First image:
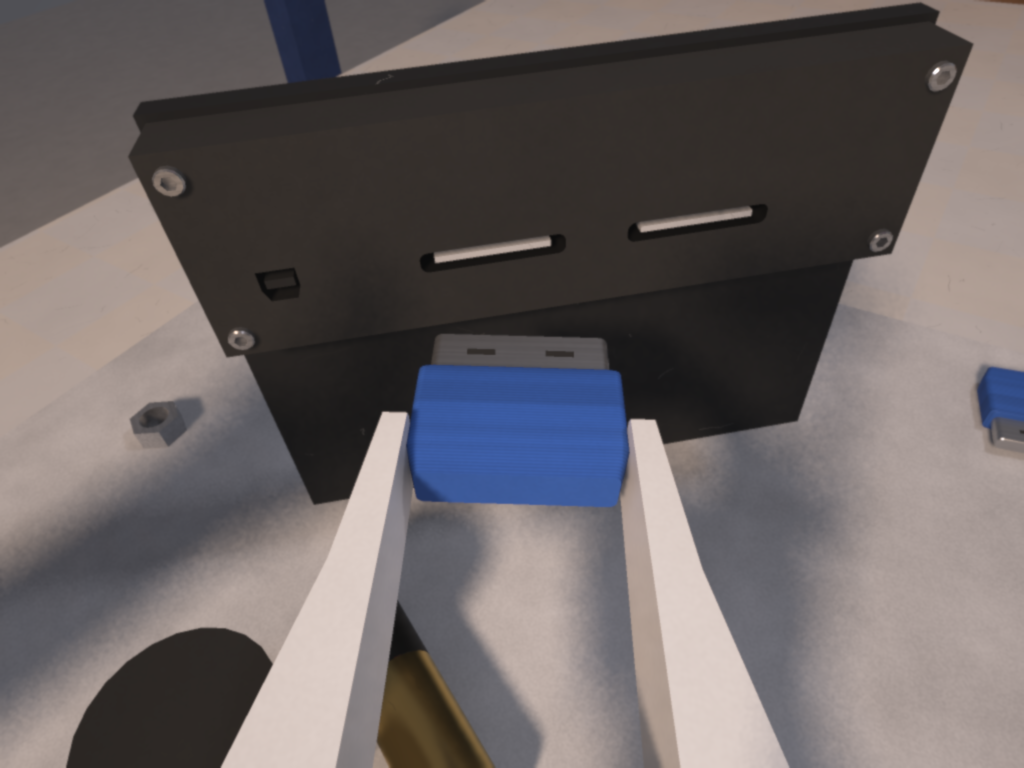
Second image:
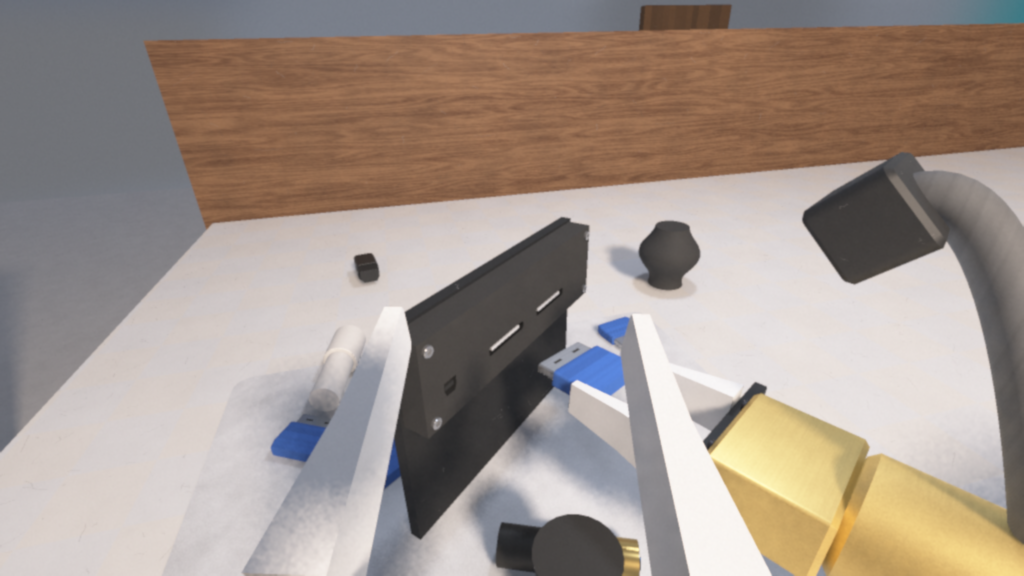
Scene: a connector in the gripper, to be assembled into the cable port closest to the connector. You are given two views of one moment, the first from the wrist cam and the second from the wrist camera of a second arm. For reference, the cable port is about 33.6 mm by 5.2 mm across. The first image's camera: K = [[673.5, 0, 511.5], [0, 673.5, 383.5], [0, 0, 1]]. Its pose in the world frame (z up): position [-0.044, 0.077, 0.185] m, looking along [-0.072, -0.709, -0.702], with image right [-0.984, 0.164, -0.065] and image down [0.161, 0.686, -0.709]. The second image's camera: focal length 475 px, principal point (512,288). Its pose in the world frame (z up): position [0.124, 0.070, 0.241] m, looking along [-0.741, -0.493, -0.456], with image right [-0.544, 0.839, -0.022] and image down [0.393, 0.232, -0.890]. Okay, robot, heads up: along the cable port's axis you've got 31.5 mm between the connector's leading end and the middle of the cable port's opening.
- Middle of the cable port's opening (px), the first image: (493,253)
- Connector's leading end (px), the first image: (520,344)
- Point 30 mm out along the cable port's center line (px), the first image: (515,337)
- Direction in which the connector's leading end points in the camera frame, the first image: [0.03, -0.72, 0.69]
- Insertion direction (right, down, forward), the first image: [-0.16, -0.69, 0.71]
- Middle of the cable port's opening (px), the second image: (507,337)
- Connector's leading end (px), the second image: (558,355)
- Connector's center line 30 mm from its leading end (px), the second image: (608,381)
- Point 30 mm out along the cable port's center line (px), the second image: (555,354)
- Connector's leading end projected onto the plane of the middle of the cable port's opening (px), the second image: (507,338)
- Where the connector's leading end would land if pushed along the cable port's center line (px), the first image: (496,255)
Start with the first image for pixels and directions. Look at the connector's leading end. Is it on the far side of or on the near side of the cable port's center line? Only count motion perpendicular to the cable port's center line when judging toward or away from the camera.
Far side
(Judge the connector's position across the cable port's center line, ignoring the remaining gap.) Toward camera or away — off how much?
1 mm away from the camera.
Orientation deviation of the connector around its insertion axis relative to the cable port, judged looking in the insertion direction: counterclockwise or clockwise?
clockwise
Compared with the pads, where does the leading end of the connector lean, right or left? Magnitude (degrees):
0.0°
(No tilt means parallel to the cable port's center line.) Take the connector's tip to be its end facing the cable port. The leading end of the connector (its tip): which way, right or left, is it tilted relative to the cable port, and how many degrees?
Right, 11.2°
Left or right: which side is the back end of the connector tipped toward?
Left
